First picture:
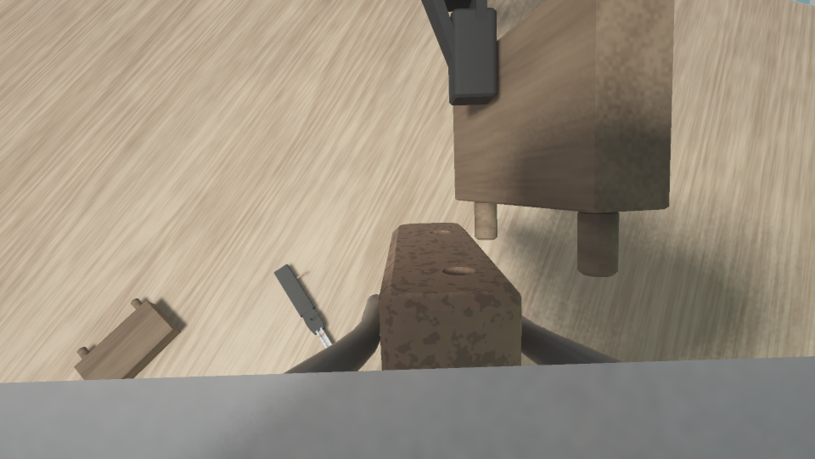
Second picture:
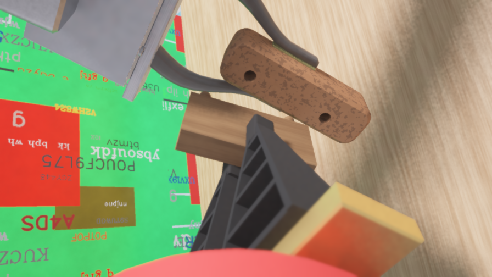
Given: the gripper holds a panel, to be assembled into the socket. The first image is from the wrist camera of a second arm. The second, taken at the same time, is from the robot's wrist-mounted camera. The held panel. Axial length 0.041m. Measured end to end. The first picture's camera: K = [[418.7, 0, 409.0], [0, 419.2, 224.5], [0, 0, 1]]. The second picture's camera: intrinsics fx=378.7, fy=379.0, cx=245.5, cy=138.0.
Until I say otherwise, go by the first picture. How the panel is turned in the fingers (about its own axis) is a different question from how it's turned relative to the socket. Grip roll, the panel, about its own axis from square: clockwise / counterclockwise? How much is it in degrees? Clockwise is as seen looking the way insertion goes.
Counterclockwise, 12°
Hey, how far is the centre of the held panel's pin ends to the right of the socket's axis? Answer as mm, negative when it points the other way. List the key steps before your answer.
Leading end at (527,252), socket at (447,247)
Gap along the axis ≈ 1.5 mm
Pushed straight in, it lands at (527,259)
Its miss has a component of 79.4 px right
Scale that way ≈ 4.66 px/mm
Offset = 79.4 / 4.66 = 17.0 mm
=> 17.0
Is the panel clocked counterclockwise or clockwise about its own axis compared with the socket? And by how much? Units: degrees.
Counterclockwise, 12°
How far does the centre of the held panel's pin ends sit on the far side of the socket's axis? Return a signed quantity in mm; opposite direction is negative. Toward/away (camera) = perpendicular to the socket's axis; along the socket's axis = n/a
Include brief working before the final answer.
The first picture: leading end at (527,252), socket at (447,247)
The second picture: leading end at (247,108), socket at (288,97)
Let g be the gap along the axis, d the offset away from the first picture's camera, and s the offset to the right in the first picture
s ≈ 17.0 mm
In the first picture it looks -1.1 mm out along the axis: 0.98 g + 0.2 d - 0.02 s = -1.1
In the second picture it looks -20.5 mm across the axis (right is positive): 0.68 d - 0.74 s = -20.5
Solving: g = 1.6 mm, d = -11.6 mm
=> -11.6
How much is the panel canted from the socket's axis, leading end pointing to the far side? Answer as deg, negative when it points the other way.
-3
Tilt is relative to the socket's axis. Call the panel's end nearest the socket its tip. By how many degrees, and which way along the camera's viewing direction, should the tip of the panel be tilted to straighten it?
3° away from the camera
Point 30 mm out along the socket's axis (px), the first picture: (445,116)
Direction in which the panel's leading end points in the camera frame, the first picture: [0.03, 0.99, 0.10]
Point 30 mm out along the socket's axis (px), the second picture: (291,129)
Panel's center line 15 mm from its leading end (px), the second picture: (247,124)
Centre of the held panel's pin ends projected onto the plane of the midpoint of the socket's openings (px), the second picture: (247,106)
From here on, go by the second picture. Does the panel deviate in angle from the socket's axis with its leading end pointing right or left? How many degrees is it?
Left, 3°
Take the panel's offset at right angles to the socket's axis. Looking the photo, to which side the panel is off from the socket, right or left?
Left
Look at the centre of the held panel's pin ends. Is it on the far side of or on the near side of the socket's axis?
Far side
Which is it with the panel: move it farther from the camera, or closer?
Move it closer to the camera, 5.3 mm.
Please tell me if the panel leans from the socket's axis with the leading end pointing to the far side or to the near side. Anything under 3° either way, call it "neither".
neither
